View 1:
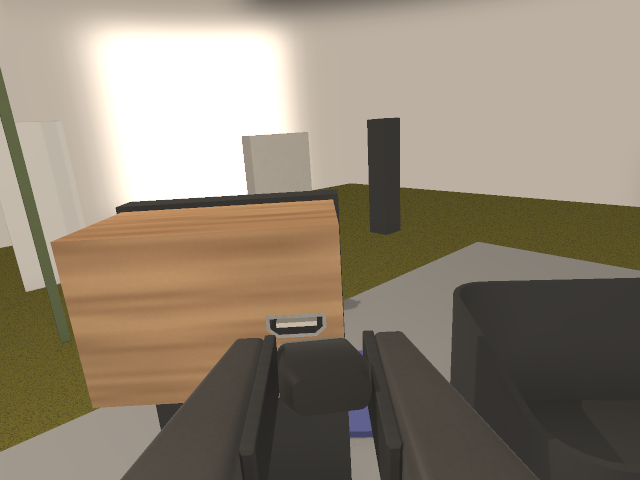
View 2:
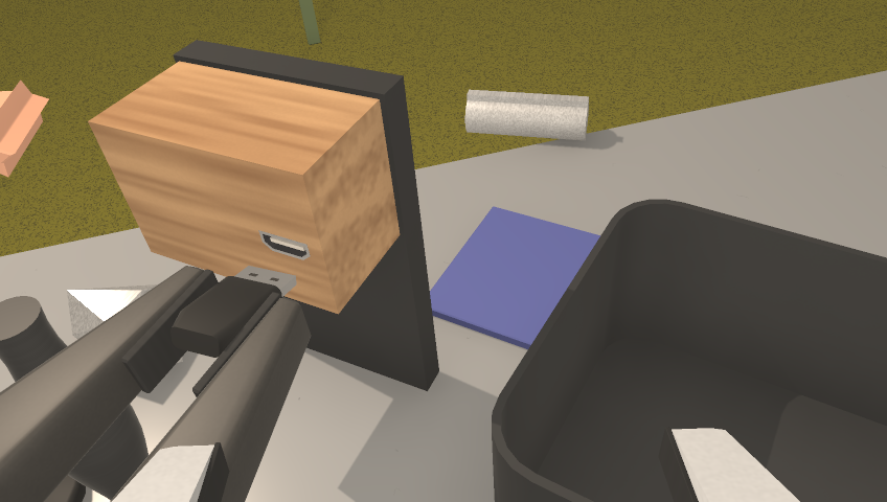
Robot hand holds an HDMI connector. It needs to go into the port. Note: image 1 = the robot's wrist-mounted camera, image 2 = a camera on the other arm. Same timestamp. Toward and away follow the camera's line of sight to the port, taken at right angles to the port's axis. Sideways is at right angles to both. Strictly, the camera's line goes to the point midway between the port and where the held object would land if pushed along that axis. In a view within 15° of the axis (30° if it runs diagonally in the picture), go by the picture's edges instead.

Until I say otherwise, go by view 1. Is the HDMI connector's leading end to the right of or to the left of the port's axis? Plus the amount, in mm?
Right, 4.0 mm
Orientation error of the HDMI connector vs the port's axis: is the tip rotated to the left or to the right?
Left
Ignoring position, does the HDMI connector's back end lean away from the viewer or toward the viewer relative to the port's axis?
Toward
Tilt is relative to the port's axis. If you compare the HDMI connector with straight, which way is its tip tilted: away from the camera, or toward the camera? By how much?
Away from the camera, 19 degrees
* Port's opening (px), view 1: (296, 325)
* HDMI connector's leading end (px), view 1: (310, 348)
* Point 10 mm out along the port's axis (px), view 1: (294, 345)
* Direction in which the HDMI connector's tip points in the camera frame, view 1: [-0.13, 0.05, 0.99]
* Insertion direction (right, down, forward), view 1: [-0.01, -0.27, 0.96]
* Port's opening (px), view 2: (285, 246)
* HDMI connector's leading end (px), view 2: (273, 277)
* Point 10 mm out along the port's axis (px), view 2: (263, 269)
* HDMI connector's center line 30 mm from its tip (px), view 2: (203, 335)
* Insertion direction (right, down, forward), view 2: [0.43, -0.63, 0.64]
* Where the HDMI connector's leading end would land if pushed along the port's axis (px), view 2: (297, 251)
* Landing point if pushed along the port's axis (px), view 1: (311, 326)
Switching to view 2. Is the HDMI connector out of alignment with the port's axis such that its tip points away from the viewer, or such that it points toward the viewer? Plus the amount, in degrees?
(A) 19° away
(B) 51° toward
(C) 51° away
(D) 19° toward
A
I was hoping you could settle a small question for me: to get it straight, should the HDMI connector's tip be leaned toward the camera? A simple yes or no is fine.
Yes
